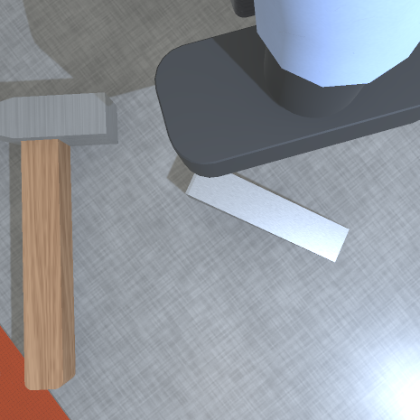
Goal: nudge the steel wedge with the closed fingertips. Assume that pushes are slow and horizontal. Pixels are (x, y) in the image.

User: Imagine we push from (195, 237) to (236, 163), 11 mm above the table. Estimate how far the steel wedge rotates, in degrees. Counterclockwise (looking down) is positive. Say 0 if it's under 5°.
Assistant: -37
